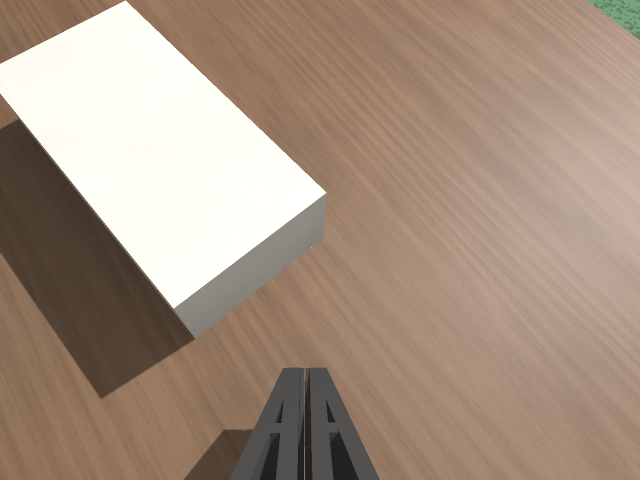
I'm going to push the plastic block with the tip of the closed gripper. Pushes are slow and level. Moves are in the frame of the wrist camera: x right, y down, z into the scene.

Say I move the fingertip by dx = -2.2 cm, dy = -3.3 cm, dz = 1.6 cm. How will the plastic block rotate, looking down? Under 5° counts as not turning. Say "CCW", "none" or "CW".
none

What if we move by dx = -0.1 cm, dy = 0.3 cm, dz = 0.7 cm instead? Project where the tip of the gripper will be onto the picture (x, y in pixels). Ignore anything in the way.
(303, 396)

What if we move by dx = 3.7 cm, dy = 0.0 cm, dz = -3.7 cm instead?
(517, 460)

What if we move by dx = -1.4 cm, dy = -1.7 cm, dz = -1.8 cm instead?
(235, 338)
